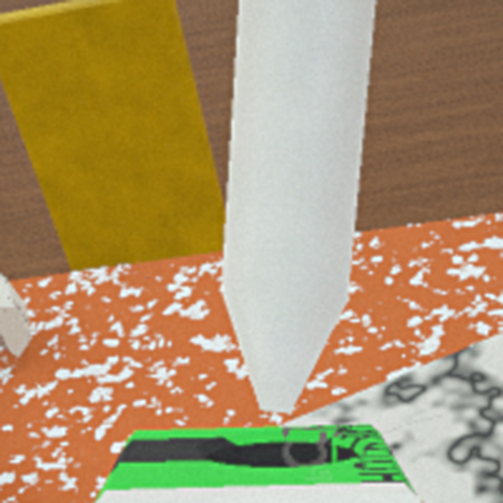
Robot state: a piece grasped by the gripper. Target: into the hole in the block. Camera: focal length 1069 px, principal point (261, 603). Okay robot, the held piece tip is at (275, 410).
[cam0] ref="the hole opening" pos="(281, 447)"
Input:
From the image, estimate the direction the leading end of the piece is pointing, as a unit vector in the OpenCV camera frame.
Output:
[-0.07, 0.95, 0.29]

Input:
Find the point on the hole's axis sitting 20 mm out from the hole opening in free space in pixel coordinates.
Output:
(279, 318)

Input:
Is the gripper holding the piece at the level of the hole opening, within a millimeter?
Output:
yes

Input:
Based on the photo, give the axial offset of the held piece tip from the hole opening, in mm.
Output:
0

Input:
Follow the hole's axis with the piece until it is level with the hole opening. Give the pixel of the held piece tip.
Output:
(275, 412)

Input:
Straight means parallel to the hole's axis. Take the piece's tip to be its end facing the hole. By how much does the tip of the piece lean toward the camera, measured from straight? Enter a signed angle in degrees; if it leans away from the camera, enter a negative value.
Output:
3°

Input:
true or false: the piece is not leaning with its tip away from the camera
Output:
true

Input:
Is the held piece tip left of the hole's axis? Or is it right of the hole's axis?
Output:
left

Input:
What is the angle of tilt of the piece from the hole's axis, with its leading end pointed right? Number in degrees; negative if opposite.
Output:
-6

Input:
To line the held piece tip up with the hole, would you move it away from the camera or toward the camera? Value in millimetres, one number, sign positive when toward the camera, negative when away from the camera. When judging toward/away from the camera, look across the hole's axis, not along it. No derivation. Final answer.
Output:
31

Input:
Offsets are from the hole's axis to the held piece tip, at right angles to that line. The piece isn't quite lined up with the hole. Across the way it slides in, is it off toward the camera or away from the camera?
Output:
away
